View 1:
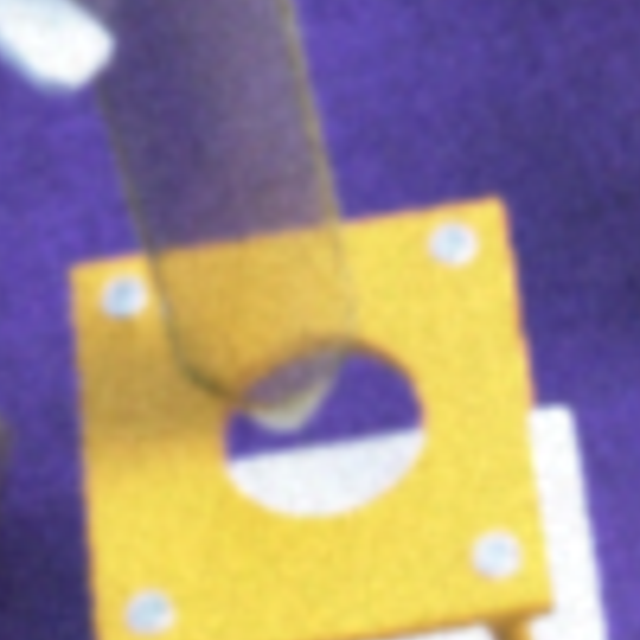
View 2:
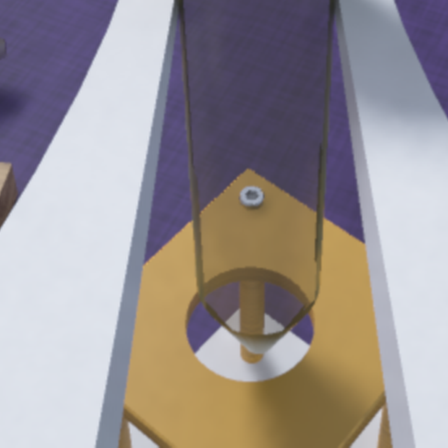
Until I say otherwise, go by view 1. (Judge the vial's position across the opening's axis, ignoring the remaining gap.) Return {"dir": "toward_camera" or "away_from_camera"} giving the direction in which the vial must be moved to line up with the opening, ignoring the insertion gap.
{"dir": "toward_camera"}
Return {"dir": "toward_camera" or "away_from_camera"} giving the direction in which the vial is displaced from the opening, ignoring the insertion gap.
{"dir": "away_from_camera"}
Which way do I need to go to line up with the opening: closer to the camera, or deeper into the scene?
Closer to the camera.
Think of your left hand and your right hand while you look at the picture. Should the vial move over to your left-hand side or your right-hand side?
It should move over to the right-hand side.
